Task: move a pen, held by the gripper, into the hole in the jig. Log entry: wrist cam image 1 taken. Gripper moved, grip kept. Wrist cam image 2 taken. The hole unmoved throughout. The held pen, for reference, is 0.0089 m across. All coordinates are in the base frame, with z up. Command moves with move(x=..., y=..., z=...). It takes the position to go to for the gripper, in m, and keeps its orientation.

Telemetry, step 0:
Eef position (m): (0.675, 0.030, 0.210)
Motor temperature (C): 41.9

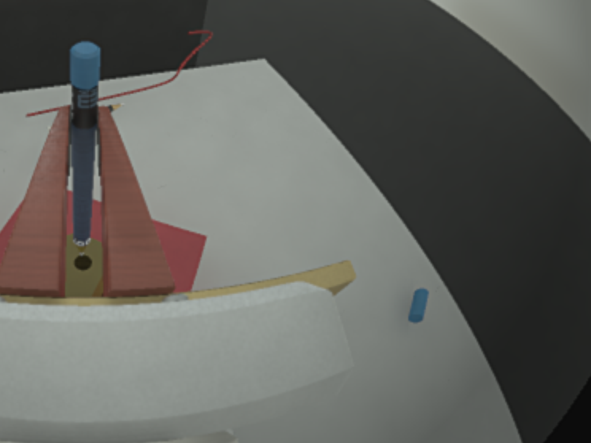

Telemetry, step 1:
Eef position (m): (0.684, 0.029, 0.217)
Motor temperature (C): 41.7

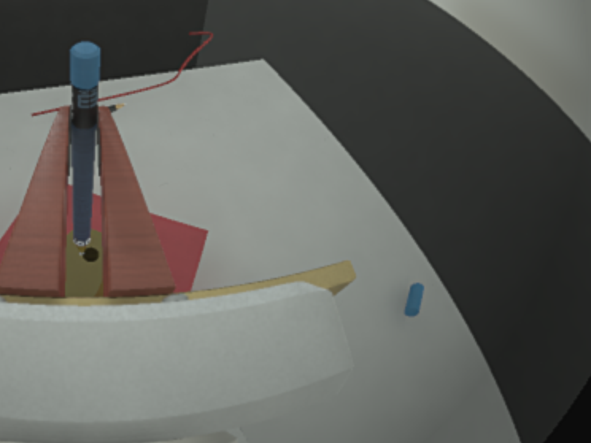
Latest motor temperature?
41.7 C
